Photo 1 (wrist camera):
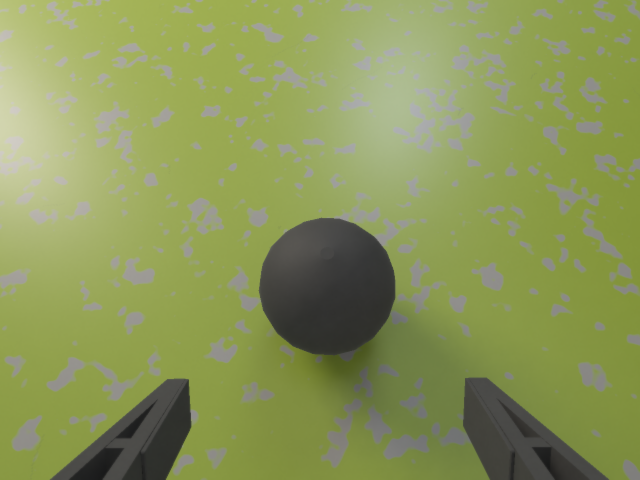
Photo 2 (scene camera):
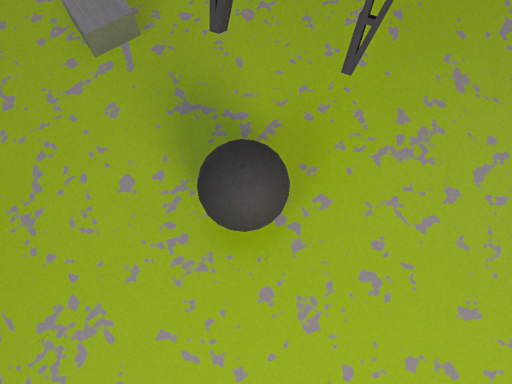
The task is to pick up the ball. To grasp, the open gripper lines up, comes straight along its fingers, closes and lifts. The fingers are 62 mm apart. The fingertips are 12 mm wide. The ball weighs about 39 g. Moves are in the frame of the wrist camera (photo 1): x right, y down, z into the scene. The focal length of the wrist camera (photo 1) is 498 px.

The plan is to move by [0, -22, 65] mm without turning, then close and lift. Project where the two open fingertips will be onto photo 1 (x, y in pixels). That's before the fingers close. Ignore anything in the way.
[236, 281] and [409, 280]

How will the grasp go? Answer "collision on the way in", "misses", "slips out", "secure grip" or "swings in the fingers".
secure grip
